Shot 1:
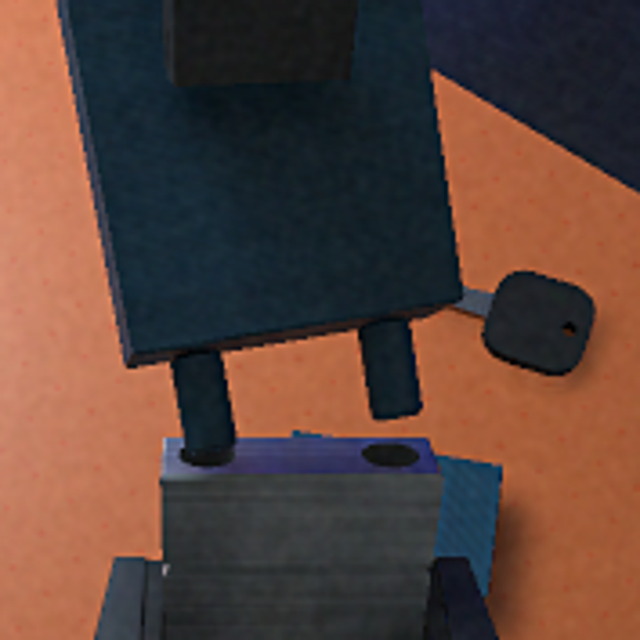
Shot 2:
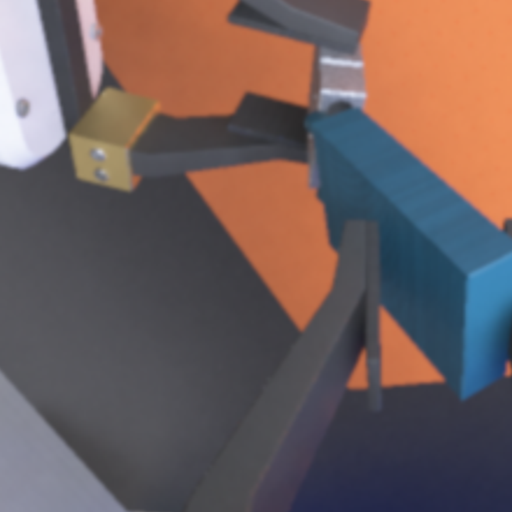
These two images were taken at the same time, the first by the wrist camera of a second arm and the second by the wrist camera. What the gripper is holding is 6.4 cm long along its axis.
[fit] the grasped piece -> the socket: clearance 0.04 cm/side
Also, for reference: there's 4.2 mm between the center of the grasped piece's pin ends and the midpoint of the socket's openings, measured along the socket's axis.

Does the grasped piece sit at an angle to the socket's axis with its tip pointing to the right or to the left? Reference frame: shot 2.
Left
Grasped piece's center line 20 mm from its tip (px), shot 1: [274, 242]
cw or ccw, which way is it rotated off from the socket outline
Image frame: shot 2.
ccw
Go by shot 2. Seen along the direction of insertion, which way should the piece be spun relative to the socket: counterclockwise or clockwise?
It should be spun clockwise.
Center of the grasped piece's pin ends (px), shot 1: [306, 435]
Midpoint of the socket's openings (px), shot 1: [298, 454]
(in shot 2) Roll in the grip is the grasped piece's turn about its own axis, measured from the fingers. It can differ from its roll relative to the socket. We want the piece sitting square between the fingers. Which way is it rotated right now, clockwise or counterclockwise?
Right now it's rotated counterclockwise, by 2°.
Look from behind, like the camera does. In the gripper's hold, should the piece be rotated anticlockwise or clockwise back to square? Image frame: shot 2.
It should be rotated clockwise by 2 degrees.
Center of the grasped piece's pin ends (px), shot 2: [319, 156]
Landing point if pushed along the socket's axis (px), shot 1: [304, 470]
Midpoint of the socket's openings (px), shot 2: [335, 145]
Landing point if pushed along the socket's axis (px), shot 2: [319, 145]
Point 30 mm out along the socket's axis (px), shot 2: [340, 238]
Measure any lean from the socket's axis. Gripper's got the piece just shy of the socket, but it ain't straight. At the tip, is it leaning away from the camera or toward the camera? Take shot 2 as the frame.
Away
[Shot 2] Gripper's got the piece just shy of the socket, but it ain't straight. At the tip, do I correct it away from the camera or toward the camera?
Toward
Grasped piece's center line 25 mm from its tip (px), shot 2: [375, 213]
